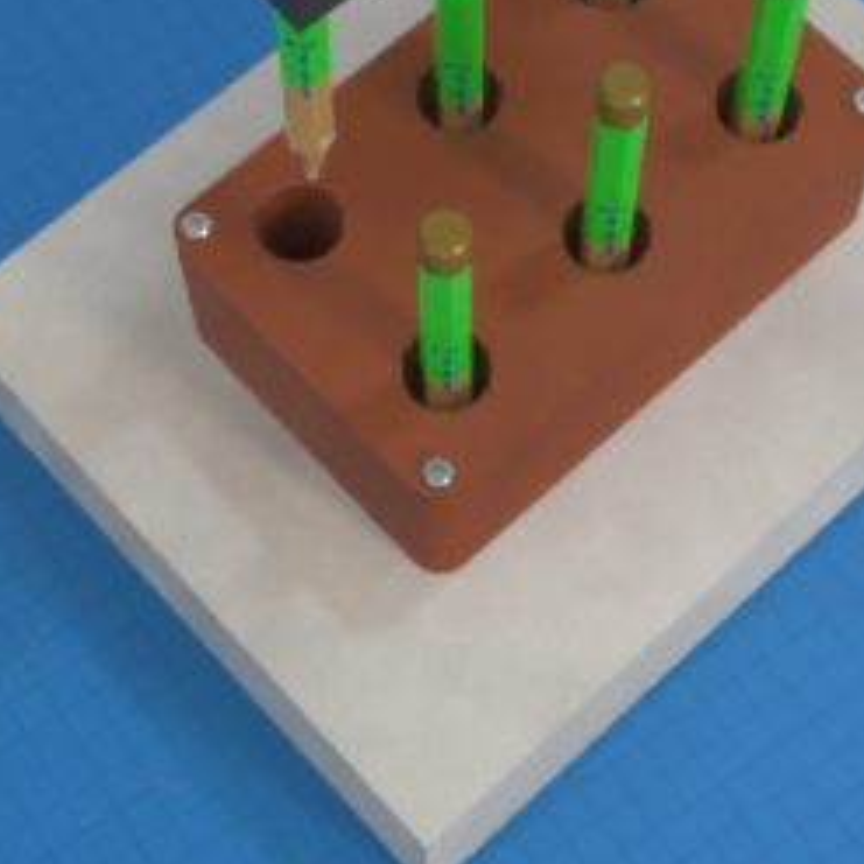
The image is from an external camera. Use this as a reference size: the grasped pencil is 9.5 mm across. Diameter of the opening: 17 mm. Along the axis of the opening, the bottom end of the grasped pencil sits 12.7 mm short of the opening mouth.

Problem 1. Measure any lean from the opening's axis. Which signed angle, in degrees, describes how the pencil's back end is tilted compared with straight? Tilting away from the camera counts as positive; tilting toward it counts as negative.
-1.8°
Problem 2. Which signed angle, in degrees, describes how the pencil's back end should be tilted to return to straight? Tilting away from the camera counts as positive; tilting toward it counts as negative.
+1.8°
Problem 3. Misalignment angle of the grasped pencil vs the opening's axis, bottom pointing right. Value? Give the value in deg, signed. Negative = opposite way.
-1.2
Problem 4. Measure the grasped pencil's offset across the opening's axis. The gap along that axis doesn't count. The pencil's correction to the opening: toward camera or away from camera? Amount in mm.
Toward camera, 2.3 mm.
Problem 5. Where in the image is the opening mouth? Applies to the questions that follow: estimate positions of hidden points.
(299, 221)
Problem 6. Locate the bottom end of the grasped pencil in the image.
(313, 178)
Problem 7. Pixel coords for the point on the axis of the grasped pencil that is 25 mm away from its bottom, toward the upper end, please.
(308, 117)
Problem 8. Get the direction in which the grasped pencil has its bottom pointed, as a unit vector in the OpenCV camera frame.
[-0.02, 0.42, 0.91]
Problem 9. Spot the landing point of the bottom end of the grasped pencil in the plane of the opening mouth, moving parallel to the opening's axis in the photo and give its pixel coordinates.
(316, 209)
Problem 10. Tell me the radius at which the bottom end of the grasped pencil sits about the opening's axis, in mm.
4.3
